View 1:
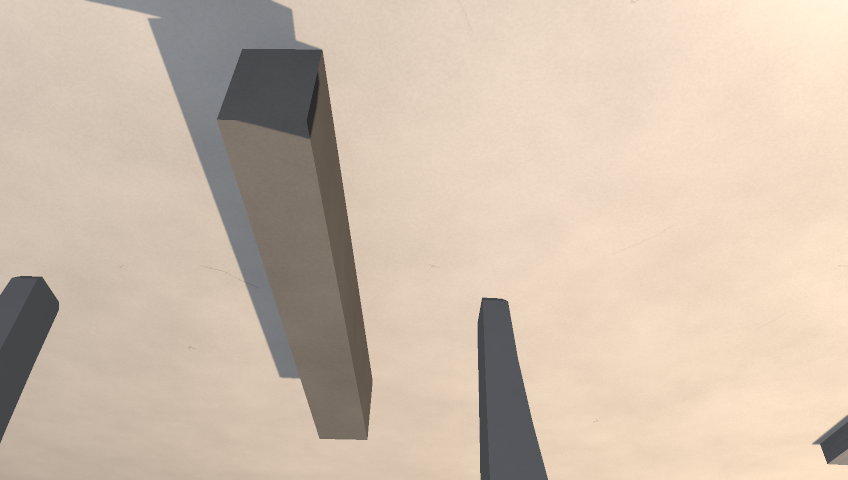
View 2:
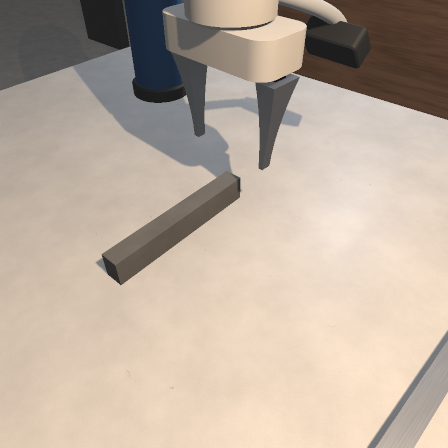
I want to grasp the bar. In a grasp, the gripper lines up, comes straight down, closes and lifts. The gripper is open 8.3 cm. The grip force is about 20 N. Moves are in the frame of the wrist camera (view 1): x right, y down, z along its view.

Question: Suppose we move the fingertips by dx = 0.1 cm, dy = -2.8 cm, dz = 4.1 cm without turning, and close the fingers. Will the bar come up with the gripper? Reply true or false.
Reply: true

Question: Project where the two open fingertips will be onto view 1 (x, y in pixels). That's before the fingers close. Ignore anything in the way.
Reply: [146, 168] and [470, 184]

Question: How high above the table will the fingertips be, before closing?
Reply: 1.7 cm

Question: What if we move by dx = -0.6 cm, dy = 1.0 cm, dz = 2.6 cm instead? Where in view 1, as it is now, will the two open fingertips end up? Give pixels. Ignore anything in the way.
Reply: [86, 325] and [442, 342]
